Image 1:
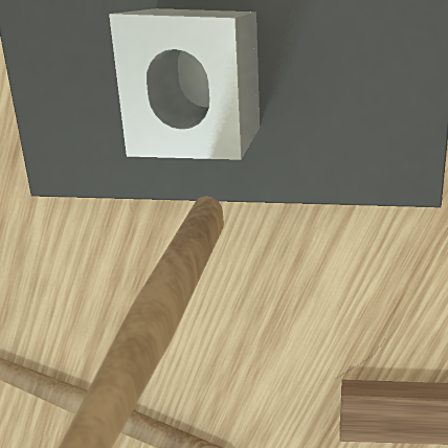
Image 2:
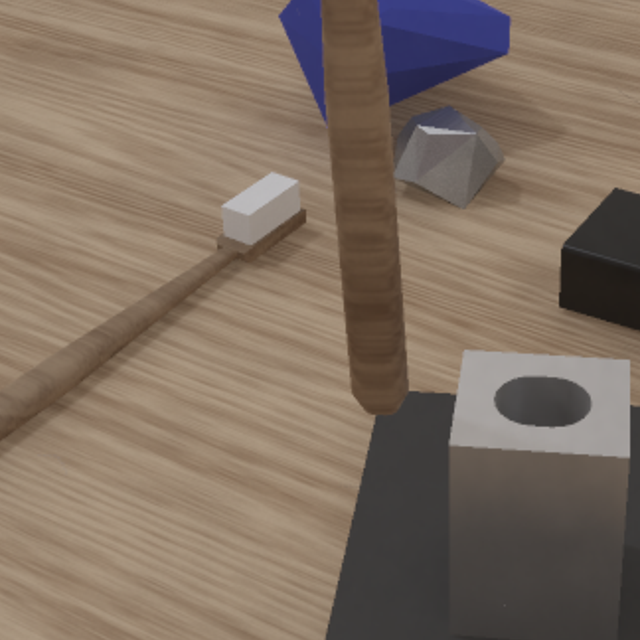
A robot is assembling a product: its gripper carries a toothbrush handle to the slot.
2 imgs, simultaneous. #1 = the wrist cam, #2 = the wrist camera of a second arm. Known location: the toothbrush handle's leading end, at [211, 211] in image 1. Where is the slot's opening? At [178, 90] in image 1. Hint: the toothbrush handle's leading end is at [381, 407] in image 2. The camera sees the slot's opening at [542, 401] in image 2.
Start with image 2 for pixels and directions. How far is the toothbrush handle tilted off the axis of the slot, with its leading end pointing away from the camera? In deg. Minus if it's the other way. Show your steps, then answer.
Leading end at [381, 407]
50 mm back along its center line: [361, 157]
If it were straight, that would be at [374, 159]
The difference has a component of 2.4 px away from the camera
At about 3.04 px/mm, that's 2.4 / 3.04 = 0.8 mm
Its back end leans asin(0.8 / 50) = 1° that way, so its leading end points towards the camera
Final answer: -1

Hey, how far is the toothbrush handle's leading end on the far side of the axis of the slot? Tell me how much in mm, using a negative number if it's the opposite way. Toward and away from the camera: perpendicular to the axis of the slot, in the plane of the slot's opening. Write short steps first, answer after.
Image 2: leading end at [381, 407], slot at [542, 401]
Image 1: leading end at [211, 211], slot at [178, 90]
Let g be the gap along the axis, d the offset away from image 2's camera, and s the offset to the right in image 2
s ≈ -28.5 mm
In image 2 it looks -2.5 mm out along the axis: 0.79 g + 0.61 d + 0.04 s = -2.5
In image 1 it looks 9.0 mm out along the axis: 0.24 g + 0.88 d - 0.41 s = 9.0
Solving: g = 0.8 mm, d = -3.3 mm
Final answer: -3.3

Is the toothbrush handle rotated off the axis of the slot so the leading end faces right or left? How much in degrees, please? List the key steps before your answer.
Leading end at [381, 407]
50 mm back along its center line: [361, 157]
If it were straight, that would be at [374, 159]
The difference has a component of 13.3 px left
At about 6.22 px/mm, that's 13.3 / 6.22 = 2.1 mm
Its back end leans asin(2.1 / 50) = 2° that way, so its leading end points right
Final answer: 2° right

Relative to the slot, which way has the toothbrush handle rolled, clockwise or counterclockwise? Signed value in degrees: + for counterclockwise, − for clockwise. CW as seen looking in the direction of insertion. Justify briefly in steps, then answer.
Across its leading end, its midline runs from [364, 407] to [398, 407]
Matched to the slot, that would run from [364, 407] to [398, 408]
So it's rolled about 2° counterclockwise
Final answer: 2
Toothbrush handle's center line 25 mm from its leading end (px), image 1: [192, 248]
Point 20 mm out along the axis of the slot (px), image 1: [158, 102]
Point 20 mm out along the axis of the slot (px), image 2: [546, 307]
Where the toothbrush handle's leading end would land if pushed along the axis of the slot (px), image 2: [381, 411]
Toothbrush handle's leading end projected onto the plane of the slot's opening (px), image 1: [212, 210]
